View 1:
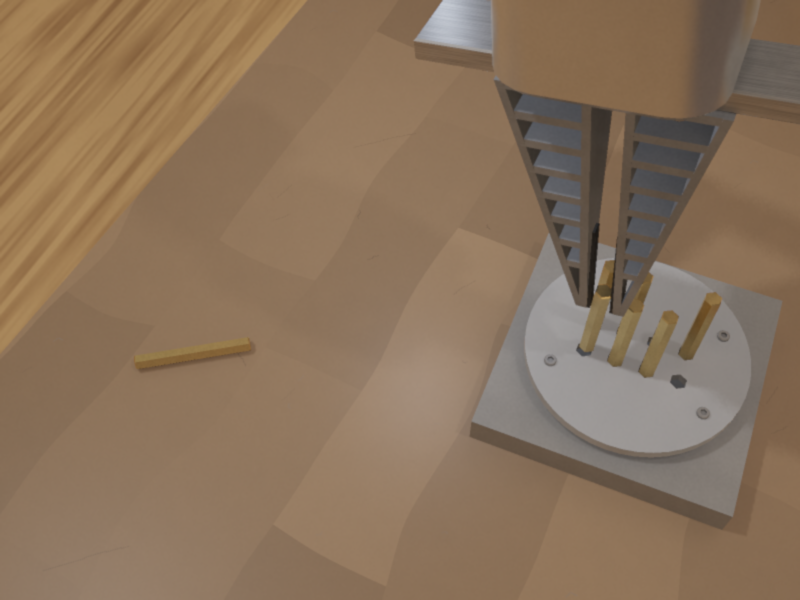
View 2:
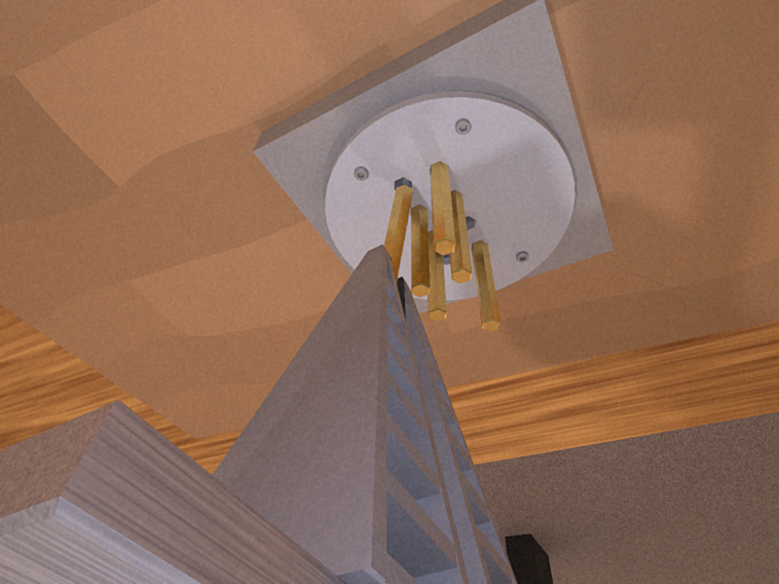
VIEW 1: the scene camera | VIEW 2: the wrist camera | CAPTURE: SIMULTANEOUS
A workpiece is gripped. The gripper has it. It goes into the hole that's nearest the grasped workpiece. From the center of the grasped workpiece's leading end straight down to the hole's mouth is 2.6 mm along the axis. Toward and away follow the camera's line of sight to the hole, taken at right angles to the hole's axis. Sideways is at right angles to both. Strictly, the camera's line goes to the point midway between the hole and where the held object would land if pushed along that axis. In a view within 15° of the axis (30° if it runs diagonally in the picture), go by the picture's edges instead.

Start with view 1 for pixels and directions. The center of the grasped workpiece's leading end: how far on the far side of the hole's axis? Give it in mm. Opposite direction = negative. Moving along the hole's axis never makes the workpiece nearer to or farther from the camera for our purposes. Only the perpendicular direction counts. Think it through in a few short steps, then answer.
View 1: tip at [587, 345], hole at [584, 349]
View 2: tip at [404, 191], hole at [403, 185]
Let g be the gap along the axis, d the offset away from view 1's camera, and s the offset to the right in view 1
s ≈ 0.5 mm
In view 1 it looks 1.6 mm out along the axis: 0.53 g + 0.85 d = 1.6
In view 2 it looks 1.7 mm out along the axis: 0.55 g - 0.41 d + 0.72 s = 1.7
Solving: g = 2.6 mm, d = 0.2 mm
=> +0.2
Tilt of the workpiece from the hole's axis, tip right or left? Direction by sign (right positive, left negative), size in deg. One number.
0
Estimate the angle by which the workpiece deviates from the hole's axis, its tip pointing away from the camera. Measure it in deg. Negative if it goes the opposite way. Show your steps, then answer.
If it were straight, the workpiece would be seen about 32° from end-on
It's seen about 25° from end-on
Its tail end leans 32 - 25 = 7° closer to the camera, so its tip points farther from the camera
=> +7
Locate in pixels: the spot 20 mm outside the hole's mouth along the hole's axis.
[594, 317]
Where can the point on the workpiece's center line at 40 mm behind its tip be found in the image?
[604, 291]
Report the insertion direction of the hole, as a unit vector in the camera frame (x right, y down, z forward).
[0.00, 0.54, 0.84]
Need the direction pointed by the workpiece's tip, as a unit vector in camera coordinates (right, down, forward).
[0.04, 0.44, 0.90]
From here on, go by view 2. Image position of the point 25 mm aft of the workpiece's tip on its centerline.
[392, 252]
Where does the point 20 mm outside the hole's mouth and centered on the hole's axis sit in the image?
[402, 228]
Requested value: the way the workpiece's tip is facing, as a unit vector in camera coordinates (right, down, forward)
[0.14, -0.75, 0.64]
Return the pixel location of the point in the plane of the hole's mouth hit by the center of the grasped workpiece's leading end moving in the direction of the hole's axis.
[404, 186]
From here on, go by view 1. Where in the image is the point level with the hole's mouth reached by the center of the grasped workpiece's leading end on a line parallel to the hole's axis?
[586, 349]
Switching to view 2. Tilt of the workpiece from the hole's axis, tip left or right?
Right
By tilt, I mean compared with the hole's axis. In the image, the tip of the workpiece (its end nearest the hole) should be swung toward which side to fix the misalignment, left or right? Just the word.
left
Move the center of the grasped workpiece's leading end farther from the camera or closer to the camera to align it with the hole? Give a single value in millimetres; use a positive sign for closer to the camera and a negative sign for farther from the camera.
+0.3
